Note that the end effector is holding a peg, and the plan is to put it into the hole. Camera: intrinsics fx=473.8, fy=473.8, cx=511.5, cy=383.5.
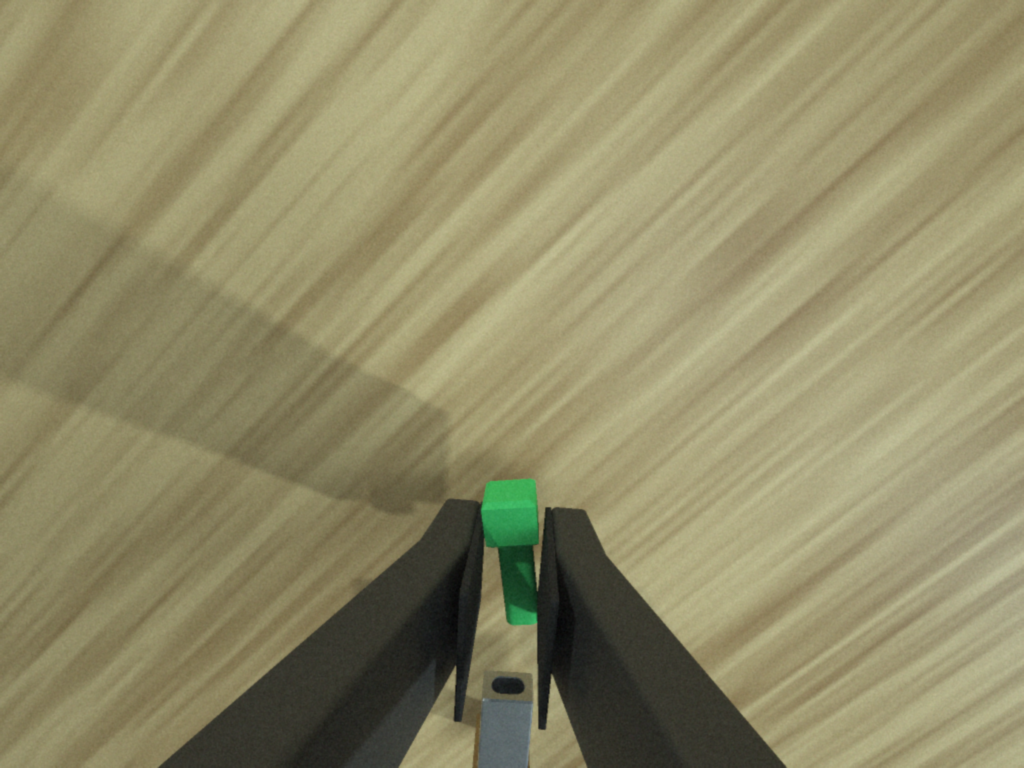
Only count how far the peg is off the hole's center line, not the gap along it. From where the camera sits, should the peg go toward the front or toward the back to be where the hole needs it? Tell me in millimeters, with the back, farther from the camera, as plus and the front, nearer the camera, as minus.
+2.7 mm
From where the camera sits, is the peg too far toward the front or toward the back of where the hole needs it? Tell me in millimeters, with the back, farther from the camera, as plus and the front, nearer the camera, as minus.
-2.7 mm
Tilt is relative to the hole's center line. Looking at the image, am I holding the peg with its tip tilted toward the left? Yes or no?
No
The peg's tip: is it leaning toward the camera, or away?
away
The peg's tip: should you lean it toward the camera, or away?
toward
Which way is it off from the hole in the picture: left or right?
Right
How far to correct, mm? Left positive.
2.2 mm
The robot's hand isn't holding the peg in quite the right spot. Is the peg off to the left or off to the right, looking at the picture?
It's off to the right.
